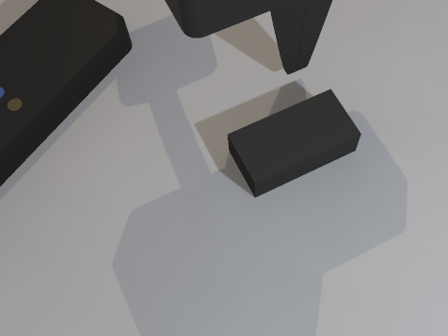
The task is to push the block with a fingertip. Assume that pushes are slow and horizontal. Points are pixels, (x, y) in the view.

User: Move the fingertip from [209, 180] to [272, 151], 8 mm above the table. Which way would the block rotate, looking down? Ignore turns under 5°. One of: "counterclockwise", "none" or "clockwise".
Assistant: none
